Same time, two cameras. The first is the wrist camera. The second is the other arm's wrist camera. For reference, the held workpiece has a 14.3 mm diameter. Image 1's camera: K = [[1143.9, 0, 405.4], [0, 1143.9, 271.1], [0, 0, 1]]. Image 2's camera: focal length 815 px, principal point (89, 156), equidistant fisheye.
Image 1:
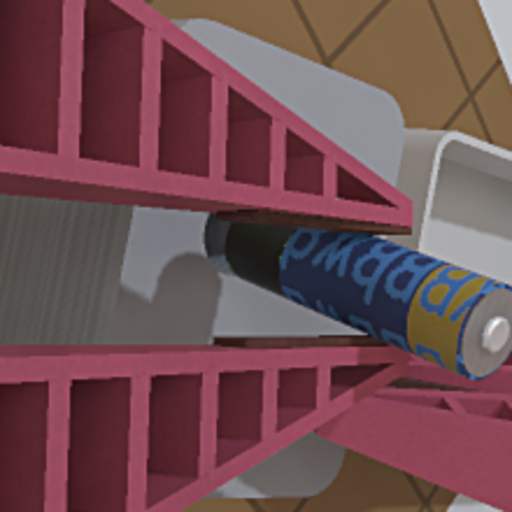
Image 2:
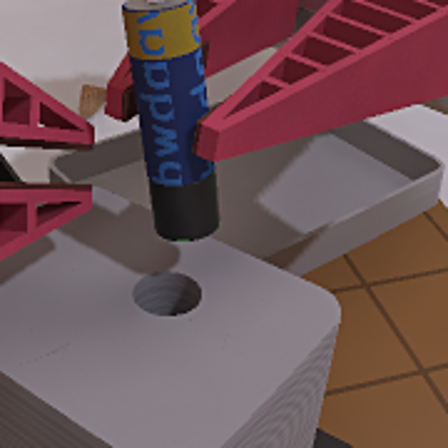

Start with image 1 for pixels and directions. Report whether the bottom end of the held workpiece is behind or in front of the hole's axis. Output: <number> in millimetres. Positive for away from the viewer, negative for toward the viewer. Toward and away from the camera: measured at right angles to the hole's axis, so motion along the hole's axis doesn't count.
-8
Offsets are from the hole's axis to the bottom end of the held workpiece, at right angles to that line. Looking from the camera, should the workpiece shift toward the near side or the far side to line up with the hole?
Far side
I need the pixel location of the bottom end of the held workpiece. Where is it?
(256, 239)
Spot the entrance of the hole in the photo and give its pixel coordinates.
(237, 234)
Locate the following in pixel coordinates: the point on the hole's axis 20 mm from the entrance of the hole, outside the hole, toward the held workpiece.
(316, 246)
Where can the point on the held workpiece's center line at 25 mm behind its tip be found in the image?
(364, 281)
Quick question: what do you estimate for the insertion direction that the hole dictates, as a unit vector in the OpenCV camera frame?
[-0.76, -0.13, 0.64]
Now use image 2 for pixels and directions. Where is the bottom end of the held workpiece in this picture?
(187, 225)
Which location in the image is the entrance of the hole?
(167, 293)
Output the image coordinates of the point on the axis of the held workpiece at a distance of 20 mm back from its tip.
(177, 141)
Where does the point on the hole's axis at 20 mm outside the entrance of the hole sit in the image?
(168, 217)
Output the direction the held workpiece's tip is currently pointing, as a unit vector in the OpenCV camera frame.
[0.16, 0.90, 0.41]
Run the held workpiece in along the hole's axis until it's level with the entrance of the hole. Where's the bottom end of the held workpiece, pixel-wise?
(185, 275)
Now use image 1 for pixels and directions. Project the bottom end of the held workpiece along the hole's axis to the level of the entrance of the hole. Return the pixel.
(203, 230)
